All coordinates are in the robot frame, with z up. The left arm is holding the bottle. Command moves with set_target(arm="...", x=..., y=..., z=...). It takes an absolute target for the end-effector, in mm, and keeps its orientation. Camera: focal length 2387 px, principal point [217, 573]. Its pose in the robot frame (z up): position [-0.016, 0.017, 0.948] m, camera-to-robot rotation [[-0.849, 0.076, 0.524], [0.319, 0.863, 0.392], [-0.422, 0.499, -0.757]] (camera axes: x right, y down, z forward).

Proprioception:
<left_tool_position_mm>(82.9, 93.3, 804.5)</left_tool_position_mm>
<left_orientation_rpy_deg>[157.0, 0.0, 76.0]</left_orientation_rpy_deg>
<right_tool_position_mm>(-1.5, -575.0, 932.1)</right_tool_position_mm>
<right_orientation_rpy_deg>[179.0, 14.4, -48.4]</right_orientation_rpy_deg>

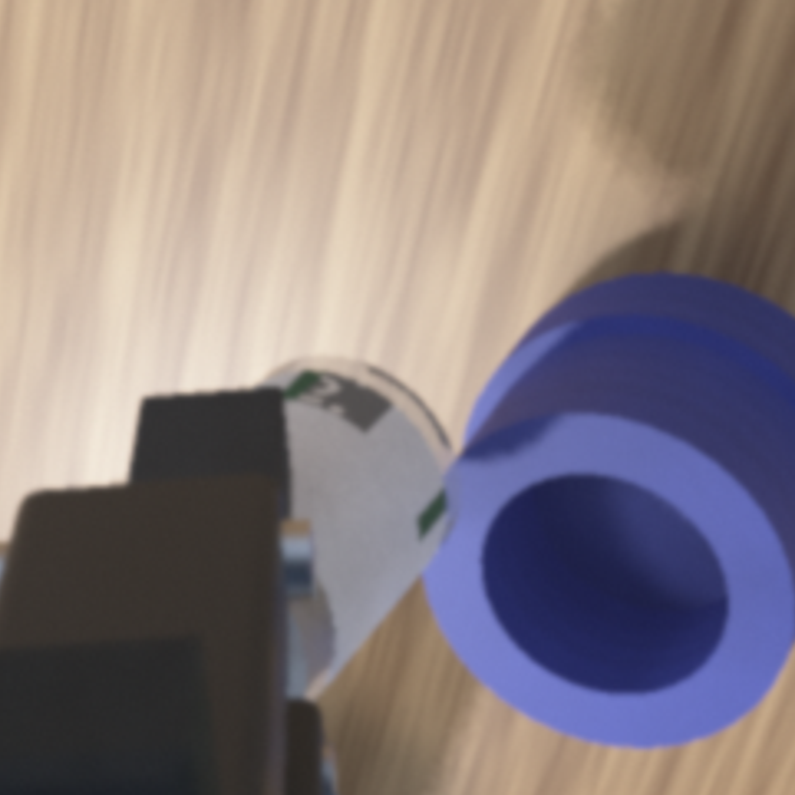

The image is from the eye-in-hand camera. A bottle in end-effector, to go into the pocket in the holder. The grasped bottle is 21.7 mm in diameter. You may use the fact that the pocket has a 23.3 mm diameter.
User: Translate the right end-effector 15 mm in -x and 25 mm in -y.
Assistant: set_target(arm="right", x=-16.5, y=-600.0, z=932.1)
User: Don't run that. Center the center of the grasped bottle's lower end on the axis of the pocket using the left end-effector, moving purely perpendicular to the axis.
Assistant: set_target(arm="left", x=67.5, y=112.5, z=804.5)
